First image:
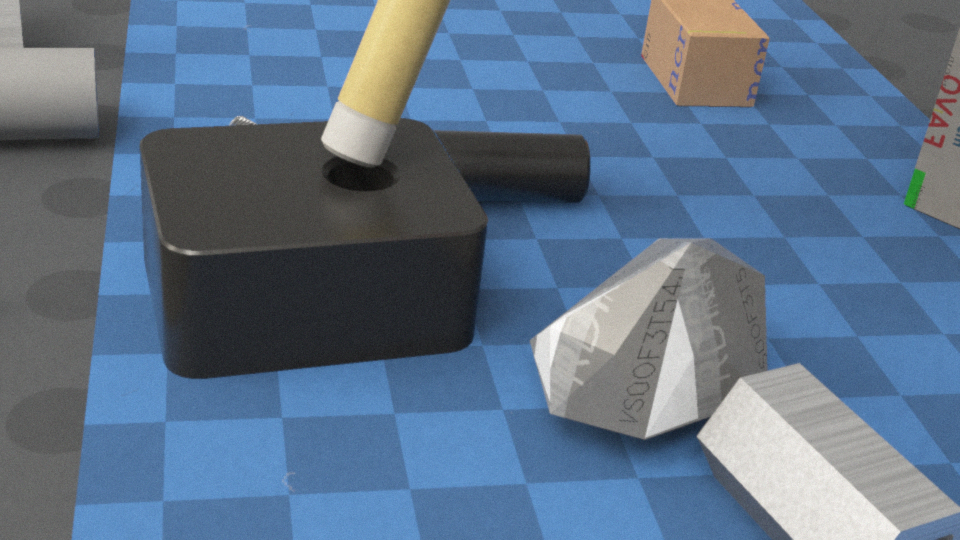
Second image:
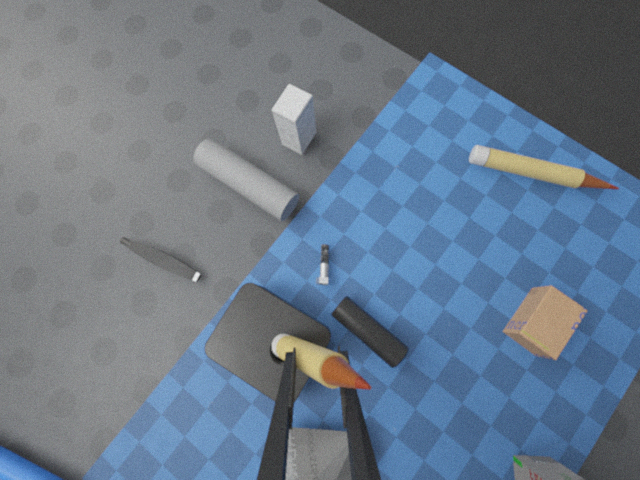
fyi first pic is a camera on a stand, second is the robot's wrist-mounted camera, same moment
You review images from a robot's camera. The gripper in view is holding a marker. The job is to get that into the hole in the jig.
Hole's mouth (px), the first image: (361, 172)
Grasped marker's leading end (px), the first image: (349, 155)
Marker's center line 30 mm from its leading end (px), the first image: (408, 14)
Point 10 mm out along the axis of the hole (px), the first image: (364, 126)
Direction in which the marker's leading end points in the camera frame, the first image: [-0.40, 0.89, 0.23]
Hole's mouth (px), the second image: (283, 350)
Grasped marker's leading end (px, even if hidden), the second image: (282, 345)
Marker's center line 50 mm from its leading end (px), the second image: (314, 360)
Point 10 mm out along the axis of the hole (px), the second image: (280, 352)
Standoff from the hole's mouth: 2.4 mm
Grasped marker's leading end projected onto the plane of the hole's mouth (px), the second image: (283, 344)
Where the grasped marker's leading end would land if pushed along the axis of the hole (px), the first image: (348, 166)

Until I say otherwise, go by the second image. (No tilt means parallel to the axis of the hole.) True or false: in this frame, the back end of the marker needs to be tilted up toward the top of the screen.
True

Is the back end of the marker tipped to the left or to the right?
right

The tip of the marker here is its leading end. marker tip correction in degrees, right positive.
25

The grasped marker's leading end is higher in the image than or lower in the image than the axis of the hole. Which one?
Higher

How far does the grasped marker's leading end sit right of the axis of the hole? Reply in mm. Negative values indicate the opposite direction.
-0.2

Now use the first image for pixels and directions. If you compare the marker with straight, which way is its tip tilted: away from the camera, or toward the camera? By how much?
Toward the camera, 16 degrees

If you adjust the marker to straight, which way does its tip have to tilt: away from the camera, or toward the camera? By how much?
Away from the camera, 16 degrees
